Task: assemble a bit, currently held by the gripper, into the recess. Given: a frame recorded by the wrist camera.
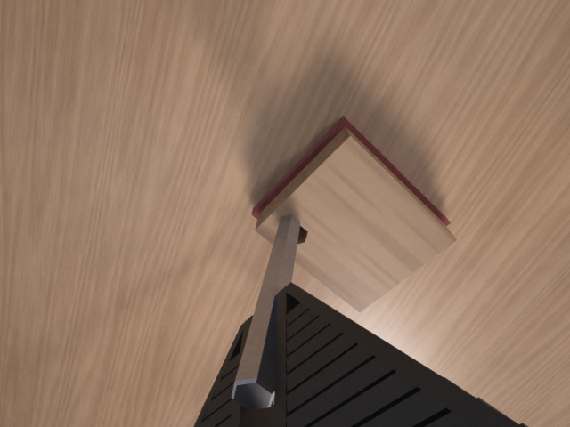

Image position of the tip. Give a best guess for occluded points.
[289, 223]

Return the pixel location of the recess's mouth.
[296, 234]

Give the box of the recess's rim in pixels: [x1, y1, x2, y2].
[284, 224, 307, 244]

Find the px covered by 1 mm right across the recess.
2.7

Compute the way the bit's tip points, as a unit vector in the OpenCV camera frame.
[0.10, -0.40, 0.91]

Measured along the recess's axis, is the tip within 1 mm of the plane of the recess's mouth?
Yes

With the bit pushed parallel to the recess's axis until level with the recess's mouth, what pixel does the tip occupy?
[289, 223]

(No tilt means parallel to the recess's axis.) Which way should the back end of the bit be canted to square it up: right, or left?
It should be canted right.

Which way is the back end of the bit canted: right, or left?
It's canted left.

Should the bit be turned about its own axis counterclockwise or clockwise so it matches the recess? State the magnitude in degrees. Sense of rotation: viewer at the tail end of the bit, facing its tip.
0°

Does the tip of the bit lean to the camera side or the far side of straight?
It leans to the far side, by 3°.

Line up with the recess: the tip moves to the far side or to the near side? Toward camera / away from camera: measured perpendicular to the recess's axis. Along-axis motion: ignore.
Far side

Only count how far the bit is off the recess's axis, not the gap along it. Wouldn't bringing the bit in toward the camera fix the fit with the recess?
No

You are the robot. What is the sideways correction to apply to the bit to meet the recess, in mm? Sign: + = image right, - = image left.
+2 mm

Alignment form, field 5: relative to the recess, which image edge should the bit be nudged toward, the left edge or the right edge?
Right edge

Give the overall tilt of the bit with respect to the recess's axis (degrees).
5°
